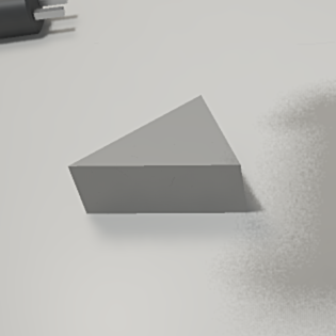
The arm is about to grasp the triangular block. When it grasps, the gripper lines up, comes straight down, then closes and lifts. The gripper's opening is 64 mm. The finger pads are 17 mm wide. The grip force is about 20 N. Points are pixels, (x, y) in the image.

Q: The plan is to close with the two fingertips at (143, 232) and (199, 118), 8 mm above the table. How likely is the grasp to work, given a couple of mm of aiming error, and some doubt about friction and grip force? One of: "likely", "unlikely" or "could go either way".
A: likely
